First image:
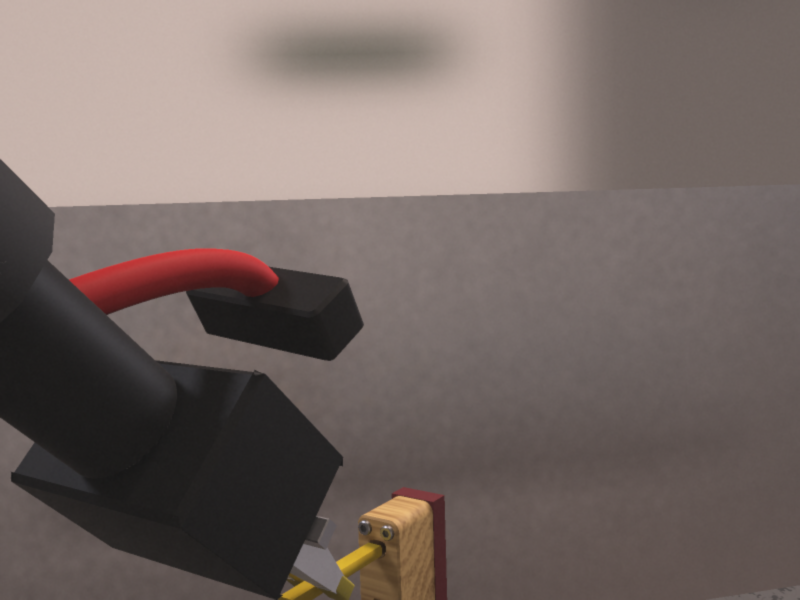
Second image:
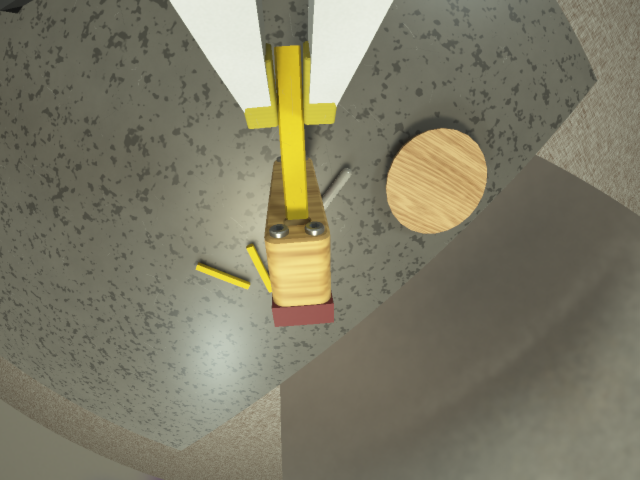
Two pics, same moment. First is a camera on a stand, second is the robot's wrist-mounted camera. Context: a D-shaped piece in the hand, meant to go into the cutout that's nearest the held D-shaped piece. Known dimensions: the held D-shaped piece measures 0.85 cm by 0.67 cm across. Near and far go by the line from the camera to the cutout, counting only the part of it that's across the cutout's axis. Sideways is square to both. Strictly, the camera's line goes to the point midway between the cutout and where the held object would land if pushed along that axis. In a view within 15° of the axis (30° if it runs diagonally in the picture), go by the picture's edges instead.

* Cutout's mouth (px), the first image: x=377, y=547
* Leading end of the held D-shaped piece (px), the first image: x=374, y=549
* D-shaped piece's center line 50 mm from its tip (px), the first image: x=304, y=592
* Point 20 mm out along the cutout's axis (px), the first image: x=350, y=563
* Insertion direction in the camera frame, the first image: [0.56, -0.12, 0.82]
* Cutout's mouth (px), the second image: x=297, y=220
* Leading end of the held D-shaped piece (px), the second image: x=297, y=216
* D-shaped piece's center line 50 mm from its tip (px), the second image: x=288, y=79
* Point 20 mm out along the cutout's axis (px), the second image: x=293, y=170
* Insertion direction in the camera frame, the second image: [0.03, 0.86, 0.51]
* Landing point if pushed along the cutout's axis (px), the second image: x=297, y=220
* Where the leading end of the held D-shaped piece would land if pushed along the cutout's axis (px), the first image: x=376, y=547
